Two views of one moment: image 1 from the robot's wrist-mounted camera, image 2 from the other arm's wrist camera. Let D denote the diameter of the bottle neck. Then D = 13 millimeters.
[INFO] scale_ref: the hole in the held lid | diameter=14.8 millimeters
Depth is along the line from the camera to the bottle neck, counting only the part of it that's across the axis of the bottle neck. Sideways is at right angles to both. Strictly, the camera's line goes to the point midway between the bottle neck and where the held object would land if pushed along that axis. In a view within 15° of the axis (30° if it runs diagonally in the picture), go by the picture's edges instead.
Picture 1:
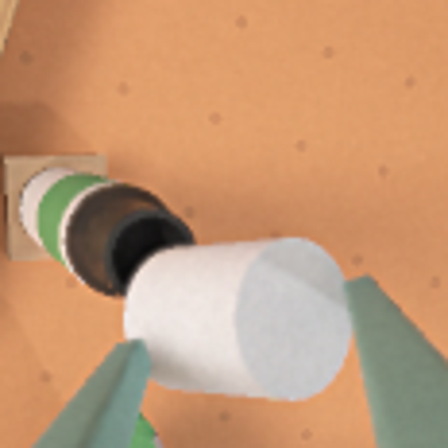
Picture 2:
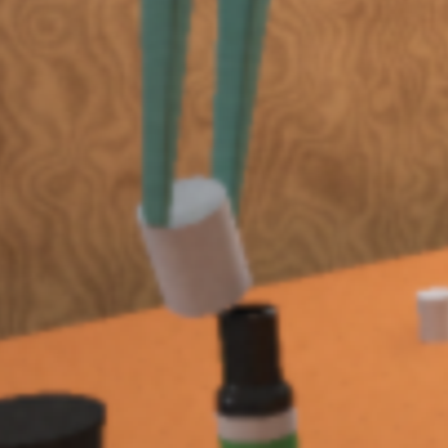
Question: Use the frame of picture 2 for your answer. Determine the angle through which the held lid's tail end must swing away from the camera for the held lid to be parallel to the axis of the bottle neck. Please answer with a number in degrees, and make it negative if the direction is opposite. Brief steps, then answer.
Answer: If it were straight, the held lid would be seen about 79° from end-on
It's seen about 57° from end-on
Its tail end leans 79 - 57 = 22° towards the camera, so its leading end points away from the camera
=> 22
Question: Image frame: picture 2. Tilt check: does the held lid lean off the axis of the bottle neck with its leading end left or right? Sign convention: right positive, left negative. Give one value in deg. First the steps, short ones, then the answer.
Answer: Leading end at (207,291)
20 mm back along its center line: (183,211)
If it were straight, that would be at (199,196)
The difference has a component of 16.3 px left
At about 4.87 px/mm, that's 16.3 / 4.87 = 3.3 mm
Its tail end leans asin(3.3 / 20) = 9° that way, so its leading end points right
=> 9
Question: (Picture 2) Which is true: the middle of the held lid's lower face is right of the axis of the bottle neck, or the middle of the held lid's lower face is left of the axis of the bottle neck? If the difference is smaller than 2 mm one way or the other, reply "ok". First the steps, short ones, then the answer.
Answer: Leading end at (207,291), bottle neck at (246,309)
Gap along the axis ≈ 3.8 mm
Pushed straight on, it lands at (209,309)
Its miss has a component of 37.1 px left
Scale that way ≈ 4.76 px/mm
Offset = 37.1 / 4.76 = 7.8 mm
=> Left
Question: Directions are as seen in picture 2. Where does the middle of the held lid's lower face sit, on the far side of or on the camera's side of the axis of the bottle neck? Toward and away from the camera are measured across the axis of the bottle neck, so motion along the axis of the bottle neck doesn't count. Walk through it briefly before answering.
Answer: Picture 2: leading end at (207,291), bottle neck at (246,309)
Picture 1: leading end at (181,318), bottle neck at (151,256)
Let g be the gap along the axis, d the offset away from picture 2's camera, and s the offset to the right in picture 2
s ≈ -7.8 mm
In picture 2 it looks 4.4 mm out along the axis: 0.98 g + 0.22 d = 4.4
In picture 1 it looks 5.3 mm across the axis (down is positive): 0.96 d - 0.28 s = 5.3
Solving: g = 3.8 mm, d = 3.2 mm
=> Far side
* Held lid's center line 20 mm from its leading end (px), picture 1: (284,318)
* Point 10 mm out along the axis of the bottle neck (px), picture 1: (169,266)
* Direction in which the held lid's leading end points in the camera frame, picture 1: [-0.62, 0.01, 0.78]
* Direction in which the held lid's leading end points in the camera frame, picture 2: [0.21, 0.81, 0.56]
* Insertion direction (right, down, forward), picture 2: [0.08, 0.98, 0.20]
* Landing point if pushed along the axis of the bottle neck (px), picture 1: (174,313)
